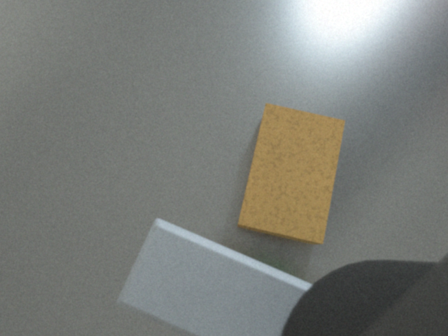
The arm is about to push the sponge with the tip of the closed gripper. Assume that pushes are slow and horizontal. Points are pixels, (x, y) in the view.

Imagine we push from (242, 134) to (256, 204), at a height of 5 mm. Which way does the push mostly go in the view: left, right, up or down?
down

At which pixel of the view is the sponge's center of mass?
(290, 174)

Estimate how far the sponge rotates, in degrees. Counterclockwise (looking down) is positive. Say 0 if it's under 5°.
12
